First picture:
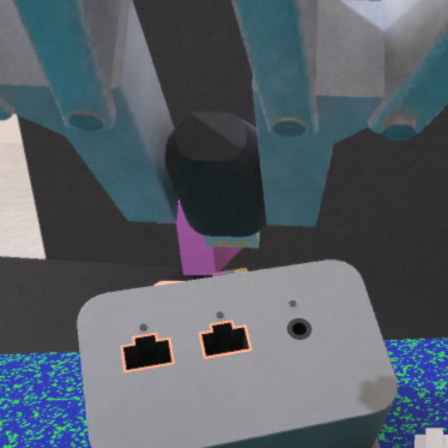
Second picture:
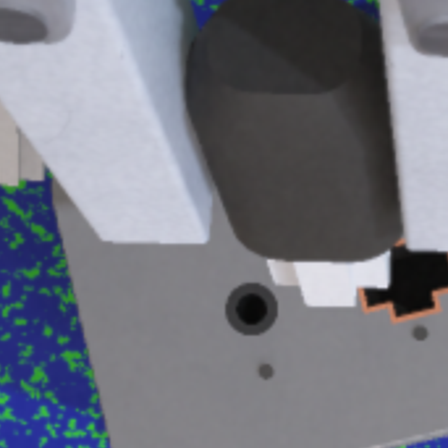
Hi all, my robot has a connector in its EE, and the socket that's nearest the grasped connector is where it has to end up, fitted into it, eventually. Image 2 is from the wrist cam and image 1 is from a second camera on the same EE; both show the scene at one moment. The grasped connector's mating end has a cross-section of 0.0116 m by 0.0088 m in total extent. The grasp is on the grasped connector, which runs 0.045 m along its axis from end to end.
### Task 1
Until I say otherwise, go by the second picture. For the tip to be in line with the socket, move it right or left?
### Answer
Right
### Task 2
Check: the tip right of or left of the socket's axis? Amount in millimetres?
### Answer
1 mm left
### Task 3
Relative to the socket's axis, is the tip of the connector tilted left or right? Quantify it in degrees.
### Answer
5 deg left
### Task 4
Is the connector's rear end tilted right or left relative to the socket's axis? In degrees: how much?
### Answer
5 deg right
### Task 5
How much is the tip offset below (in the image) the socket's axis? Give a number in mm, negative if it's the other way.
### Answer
2
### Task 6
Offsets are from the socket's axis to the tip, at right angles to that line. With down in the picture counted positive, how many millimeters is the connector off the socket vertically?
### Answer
2 mm
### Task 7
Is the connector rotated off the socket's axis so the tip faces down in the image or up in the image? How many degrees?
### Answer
16 deg down
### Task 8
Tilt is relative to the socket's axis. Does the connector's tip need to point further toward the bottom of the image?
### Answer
No
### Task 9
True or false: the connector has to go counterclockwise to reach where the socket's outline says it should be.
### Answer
True.
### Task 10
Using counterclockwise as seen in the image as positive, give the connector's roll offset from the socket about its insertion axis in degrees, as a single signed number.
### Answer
-15
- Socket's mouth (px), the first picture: (225, 341)
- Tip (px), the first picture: (233, 233)
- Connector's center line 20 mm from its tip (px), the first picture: (225, 197)
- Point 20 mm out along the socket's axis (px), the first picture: (225, 303)
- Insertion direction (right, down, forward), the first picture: [-0.12, 0.54, 0.83]
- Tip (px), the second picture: (333, 257)
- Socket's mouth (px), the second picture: (405, 270)
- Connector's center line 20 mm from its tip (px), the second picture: (315, 177)
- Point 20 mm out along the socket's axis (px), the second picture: (383, 256)
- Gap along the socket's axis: 46 mm
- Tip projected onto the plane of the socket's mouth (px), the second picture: (395, 289)
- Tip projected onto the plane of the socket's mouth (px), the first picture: (230, 334)
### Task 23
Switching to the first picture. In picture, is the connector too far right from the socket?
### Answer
Yes
